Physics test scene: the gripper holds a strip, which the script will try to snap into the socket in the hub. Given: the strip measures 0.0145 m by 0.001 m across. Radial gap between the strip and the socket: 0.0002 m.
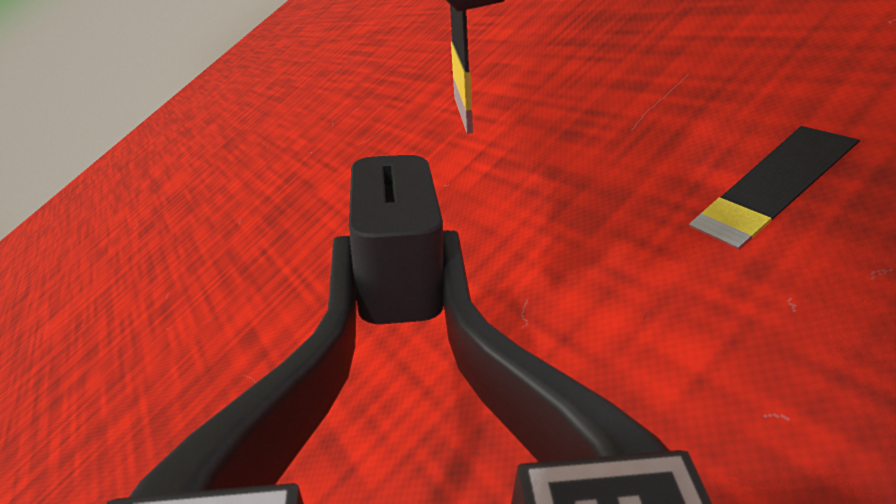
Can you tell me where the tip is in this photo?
[463, 114]
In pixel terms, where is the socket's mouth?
[388, 181]
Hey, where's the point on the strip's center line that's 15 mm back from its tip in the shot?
[458, 23]
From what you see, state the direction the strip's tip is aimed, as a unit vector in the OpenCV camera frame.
[0.07, 0.78, 0.62]
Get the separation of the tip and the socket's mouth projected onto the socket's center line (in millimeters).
9 mm
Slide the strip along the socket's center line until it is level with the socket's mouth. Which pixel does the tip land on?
[462, 163]
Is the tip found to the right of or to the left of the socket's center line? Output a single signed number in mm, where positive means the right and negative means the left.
+13
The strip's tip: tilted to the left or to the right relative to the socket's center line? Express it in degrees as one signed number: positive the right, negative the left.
+4
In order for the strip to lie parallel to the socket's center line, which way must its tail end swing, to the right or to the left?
Right
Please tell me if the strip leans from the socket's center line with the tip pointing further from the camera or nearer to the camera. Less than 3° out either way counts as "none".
Further
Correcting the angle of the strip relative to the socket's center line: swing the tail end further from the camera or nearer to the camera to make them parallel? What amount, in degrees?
Further, 6°
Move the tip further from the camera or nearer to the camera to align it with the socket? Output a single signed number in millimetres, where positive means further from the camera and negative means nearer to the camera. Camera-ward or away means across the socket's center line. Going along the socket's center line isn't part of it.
-7
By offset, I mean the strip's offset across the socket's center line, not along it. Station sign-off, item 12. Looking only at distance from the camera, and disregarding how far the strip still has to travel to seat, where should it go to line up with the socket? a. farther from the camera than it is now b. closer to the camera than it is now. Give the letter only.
b
